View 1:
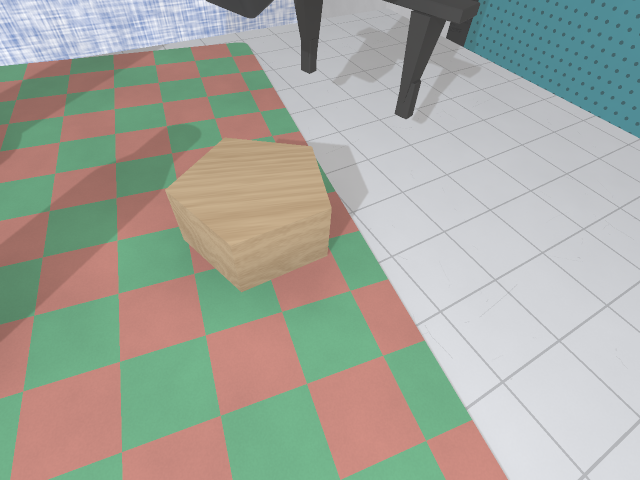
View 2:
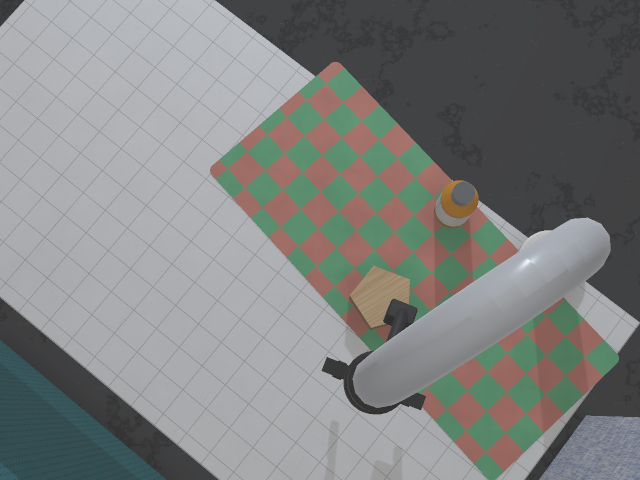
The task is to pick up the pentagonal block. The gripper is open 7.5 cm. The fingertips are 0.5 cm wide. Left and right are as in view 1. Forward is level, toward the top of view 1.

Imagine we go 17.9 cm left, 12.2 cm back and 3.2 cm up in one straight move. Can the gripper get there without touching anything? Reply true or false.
true
